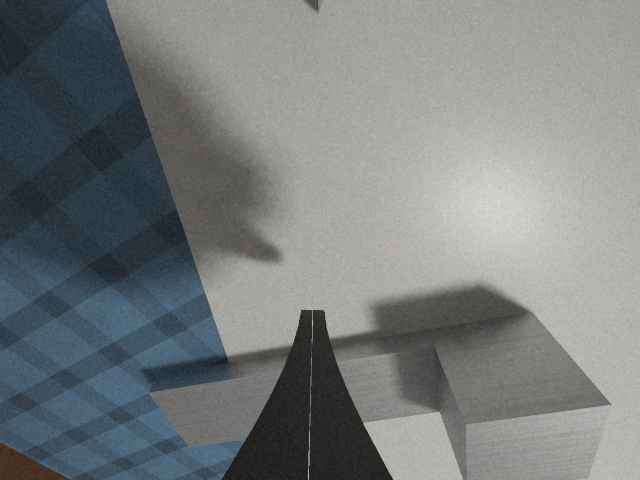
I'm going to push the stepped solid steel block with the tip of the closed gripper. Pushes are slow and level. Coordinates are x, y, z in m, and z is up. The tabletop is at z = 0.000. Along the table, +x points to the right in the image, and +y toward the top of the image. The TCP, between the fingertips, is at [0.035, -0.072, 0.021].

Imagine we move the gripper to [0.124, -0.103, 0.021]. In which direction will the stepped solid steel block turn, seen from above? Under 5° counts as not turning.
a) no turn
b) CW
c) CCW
b
